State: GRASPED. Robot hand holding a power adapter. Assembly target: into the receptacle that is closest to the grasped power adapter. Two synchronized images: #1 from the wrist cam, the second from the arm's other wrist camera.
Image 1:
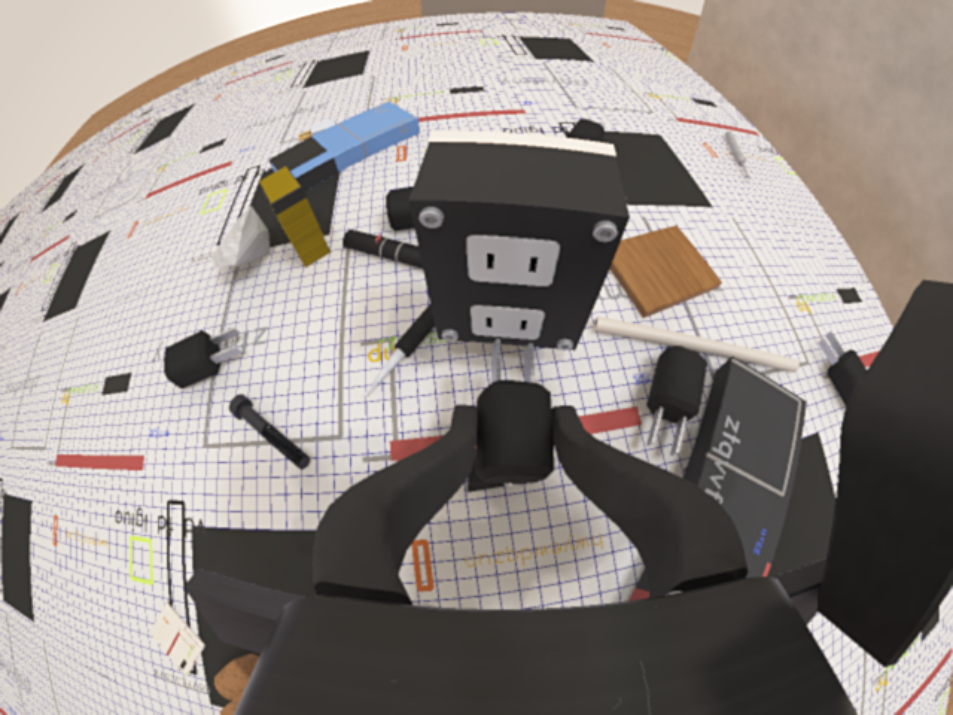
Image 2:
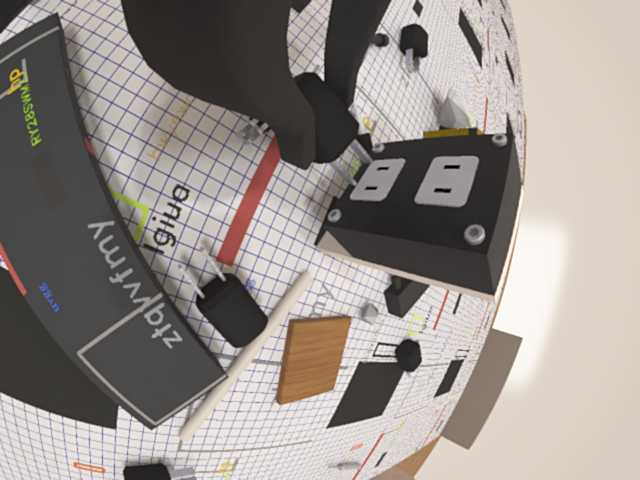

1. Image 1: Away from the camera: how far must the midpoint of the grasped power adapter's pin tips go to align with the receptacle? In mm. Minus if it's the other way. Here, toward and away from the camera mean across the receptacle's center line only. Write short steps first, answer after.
Image 1: tip at x=512, y=344, receptacle at x=506, y=323
Image 2: tip at x=360, y=173, receptacle at x=377, y=178
Let g be the gap along the axis, d the offset away from image 1's camera, and s the offset to the right in image 1
s ≈ 2.6 mm
In image 1 it looks 7.5 mm out along the axis: 0.85 g + 0.52 d - 0.01 s = 7.5
In image 2 it looks -4.8 mm across the axis (right is positive): -0.67 d - 0.75 s = -4.8
Solving: g = 6.3 mm, d = 4.3 mm
=> -4.3
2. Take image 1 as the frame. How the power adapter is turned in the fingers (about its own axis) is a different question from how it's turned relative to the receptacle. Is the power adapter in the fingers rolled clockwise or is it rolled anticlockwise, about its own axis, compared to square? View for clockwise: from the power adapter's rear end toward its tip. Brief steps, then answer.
Across its tip, its midline runs from x=493, y=342 to x=529, y=347
Square in the fingers, that would run from x=493, y=344 to x=531, y=344
So it's rolled about 15° clockwise
=> Clockwise
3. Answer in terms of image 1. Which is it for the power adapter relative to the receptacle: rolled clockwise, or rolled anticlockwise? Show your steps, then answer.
Across its tip, its midline runs from x=493, y=342 to x=529, y=347
Matched to the receptacle, that would run from x=493, y=344 to x=531, y=344
So it's rolled about 15° clockwise
=> Clockwise
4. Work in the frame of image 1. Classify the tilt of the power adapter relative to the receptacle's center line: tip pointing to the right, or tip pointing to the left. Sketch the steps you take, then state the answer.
Tip at x=512, y=344
30 mm back along its center line: x=514, y=422
If it were straight, that would be at x=506, y=422
The difference has a component of 7.7 px to the right
At about 2.93 px/mm, that's 7.7 / 2.93 = 2.6 mm
Its rear end leans asin(2.6 / 30) = 5° that way, so its tip points to the left
=> Left
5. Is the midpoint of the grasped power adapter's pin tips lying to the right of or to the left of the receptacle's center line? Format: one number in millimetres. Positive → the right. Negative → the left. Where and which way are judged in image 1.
2.6
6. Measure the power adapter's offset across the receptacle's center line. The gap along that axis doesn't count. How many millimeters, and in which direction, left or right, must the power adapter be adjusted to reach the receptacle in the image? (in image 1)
2.6 mm, left
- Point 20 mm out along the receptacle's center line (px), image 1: x=502, y=373
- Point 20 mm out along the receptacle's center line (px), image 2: x=354, y=145
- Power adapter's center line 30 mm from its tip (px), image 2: x=318, y=125
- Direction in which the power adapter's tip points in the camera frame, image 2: [0.63, 0.49, 0.60]
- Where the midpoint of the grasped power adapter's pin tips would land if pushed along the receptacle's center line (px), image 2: x=367, y=182
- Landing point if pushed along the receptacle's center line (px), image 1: x=513, y=330
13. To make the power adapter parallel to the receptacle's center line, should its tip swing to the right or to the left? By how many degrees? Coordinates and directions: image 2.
Left, 4 deg
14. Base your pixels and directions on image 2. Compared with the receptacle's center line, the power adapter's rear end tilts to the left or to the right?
Left
